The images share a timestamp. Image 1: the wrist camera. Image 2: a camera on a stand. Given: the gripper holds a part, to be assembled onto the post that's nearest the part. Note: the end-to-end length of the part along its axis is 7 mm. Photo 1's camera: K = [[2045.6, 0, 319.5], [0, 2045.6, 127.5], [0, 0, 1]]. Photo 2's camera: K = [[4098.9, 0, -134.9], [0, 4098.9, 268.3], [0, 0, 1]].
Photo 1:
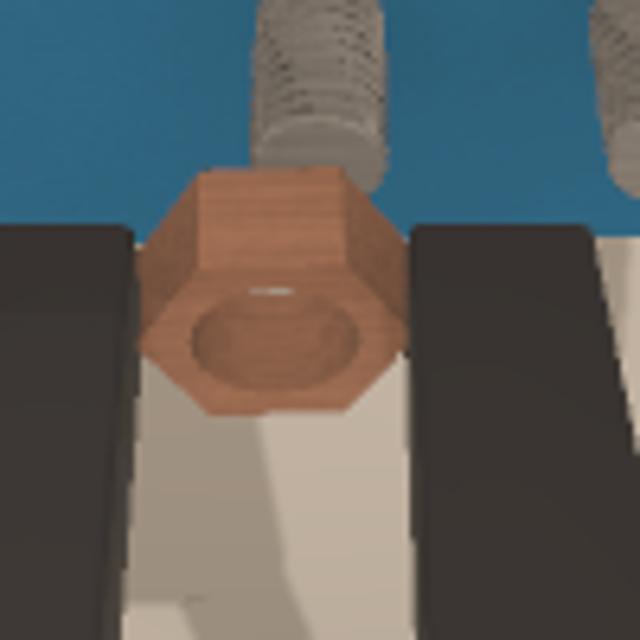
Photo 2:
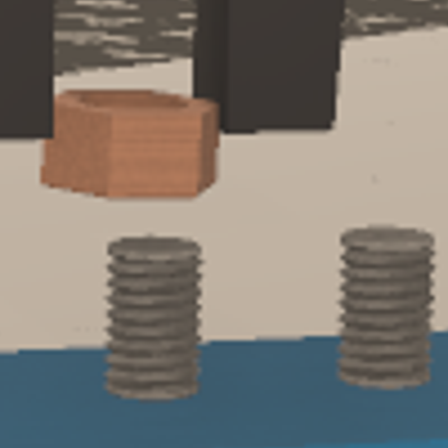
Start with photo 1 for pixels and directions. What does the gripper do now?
Move the part 2.5 mm right and 0.7 mm to the near side. Then guide it straight on.
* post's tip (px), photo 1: (319,166)
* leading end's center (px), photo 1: (273,243)
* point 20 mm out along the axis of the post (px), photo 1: (319,466)
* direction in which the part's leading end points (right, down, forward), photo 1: [-0.03, -0.73, 0.69]
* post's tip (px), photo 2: (155,244)
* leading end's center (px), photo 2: (128,185)
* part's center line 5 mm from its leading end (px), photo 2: (131,124)
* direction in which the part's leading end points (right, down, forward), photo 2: [-0.04, 0.98, 0.19]
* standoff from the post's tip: 5.1 mm
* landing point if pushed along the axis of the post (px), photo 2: (127,247)
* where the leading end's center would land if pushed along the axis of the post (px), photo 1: (274,174)
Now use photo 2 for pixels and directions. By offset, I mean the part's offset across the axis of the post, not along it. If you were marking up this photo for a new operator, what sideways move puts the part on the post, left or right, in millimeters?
Right, 2.2 mm
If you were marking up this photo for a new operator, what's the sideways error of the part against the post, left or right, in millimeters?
Left, 2.2 mm
